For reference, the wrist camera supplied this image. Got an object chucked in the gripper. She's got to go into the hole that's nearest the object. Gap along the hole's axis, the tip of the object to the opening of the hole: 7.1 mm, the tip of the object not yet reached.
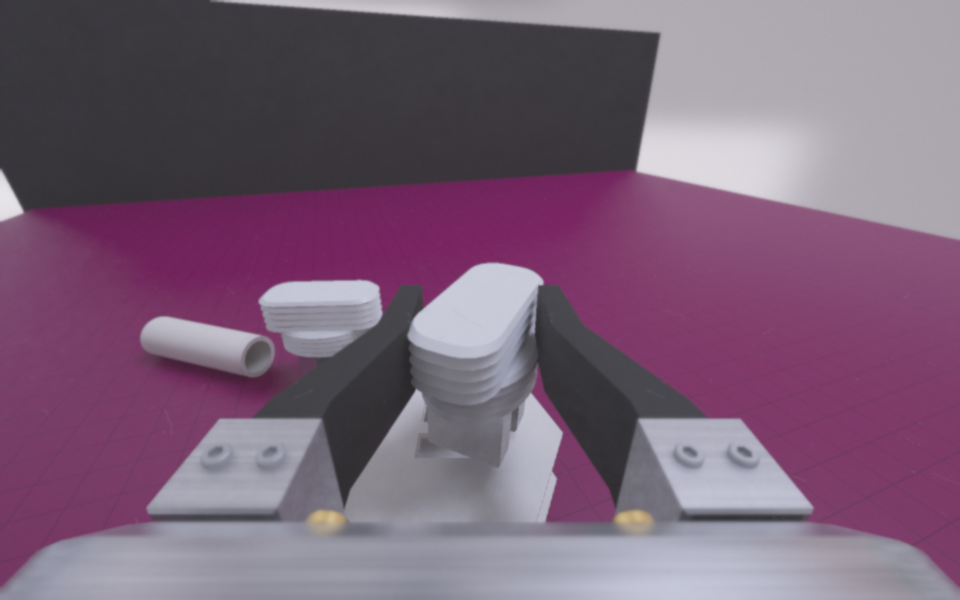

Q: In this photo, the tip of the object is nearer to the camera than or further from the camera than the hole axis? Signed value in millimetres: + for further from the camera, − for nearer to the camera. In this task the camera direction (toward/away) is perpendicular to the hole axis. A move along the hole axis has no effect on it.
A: -8.7
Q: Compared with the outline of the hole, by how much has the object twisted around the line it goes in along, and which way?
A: Clockwise, 23°.
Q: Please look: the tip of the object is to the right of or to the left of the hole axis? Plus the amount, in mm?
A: 7.7 mm right
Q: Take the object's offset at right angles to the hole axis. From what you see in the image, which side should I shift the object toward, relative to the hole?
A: The left
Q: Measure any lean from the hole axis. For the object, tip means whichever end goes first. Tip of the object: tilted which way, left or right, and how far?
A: 2° to the left
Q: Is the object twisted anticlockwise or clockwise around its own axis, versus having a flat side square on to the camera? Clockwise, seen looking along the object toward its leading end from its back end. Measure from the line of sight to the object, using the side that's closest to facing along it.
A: Clockwise
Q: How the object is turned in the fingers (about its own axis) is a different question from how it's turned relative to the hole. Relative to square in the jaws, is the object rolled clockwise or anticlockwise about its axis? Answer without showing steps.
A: Clockwise
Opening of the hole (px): [457, 427]
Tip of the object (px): [478, 429]
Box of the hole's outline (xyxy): [418, 402, 493, 455]
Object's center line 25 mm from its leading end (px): [480, 374]
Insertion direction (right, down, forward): [0.00, 0.89, 0.45]
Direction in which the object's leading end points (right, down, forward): [-0.03, 0.89, 0.46]
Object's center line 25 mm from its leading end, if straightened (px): [478, 374]
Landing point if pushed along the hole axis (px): [478, 443]
